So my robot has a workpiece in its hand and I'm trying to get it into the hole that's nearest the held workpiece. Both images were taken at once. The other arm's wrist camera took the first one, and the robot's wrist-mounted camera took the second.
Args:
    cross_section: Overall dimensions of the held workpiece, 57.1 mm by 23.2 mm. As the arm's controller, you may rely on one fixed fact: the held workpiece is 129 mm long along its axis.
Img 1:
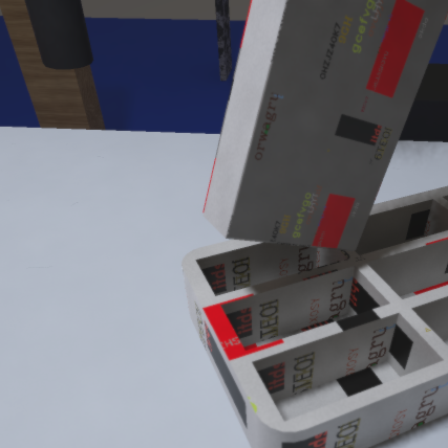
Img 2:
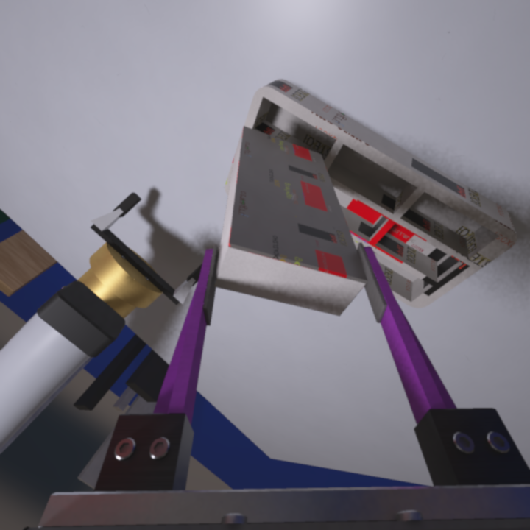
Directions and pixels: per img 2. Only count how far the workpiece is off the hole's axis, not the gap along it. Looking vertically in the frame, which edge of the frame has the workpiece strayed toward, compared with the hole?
The bottom edge
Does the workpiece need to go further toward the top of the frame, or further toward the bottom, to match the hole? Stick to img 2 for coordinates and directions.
Further toward the top
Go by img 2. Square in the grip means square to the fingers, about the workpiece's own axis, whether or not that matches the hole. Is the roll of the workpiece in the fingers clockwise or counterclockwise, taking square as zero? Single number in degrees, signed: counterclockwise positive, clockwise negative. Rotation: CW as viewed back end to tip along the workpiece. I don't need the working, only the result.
-21
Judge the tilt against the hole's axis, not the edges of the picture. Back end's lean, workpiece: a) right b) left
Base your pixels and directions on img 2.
a
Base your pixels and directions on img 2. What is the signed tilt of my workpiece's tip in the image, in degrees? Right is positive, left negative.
-23°
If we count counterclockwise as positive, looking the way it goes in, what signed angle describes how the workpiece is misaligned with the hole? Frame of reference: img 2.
2°
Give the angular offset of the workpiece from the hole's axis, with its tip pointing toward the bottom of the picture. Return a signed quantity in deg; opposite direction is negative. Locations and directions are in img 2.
0
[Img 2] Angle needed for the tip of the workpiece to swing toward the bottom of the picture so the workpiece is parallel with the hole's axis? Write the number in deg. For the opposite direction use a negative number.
0
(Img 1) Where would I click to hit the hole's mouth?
(271, 259)
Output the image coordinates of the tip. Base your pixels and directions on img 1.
(281, 234)
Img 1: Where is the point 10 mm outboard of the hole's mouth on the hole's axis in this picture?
(271, 239)
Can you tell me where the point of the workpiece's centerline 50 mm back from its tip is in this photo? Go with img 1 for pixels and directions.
(324, 96)
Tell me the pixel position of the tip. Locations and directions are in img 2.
(277, 155)
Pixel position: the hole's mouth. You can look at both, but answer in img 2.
(292, 134)
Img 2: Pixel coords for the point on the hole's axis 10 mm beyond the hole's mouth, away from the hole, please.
(287, 139)
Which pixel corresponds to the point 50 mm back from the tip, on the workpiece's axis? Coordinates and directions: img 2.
(280, 189)
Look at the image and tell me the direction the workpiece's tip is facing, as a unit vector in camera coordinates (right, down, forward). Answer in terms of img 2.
[-0.01, -0.67, 0.75]
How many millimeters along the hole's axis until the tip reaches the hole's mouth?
19 mm
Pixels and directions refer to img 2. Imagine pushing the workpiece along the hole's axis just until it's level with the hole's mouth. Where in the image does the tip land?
(286, 146)
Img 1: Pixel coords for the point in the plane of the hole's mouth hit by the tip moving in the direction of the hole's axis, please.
(280, 272)
